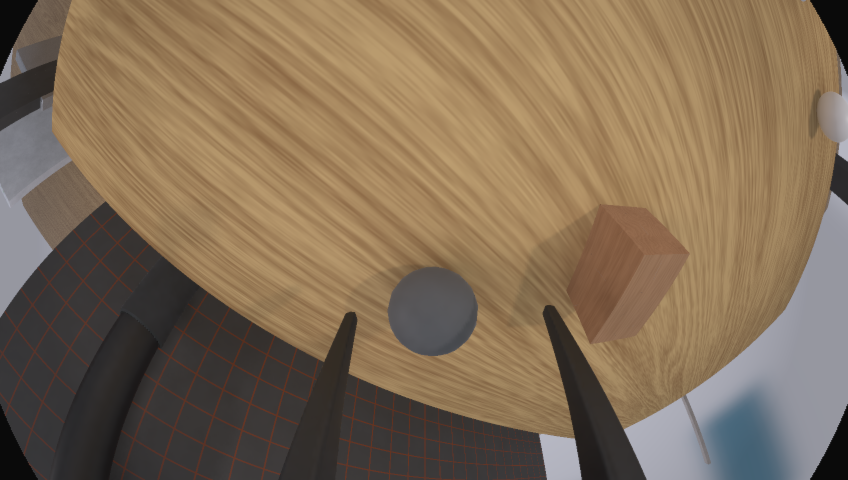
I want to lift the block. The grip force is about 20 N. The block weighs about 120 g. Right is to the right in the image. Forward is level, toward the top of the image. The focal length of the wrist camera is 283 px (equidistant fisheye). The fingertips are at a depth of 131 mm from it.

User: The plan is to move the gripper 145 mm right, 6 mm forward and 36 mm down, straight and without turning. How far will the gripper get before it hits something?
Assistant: About 52 mm

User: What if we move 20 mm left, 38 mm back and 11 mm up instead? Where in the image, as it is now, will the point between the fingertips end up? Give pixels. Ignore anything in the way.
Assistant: [411, 372]

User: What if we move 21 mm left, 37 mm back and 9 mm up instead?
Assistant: [410, 368]

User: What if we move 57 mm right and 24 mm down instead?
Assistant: [546, 277]

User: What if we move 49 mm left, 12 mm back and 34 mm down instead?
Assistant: [364, 282]

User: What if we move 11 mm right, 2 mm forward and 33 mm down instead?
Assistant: [468, 266]

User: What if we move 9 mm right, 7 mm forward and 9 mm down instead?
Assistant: [469, 291]

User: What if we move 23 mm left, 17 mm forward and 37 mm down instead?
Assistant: [406, 240]

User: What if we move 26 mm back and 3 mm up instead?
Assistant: [449, 349]
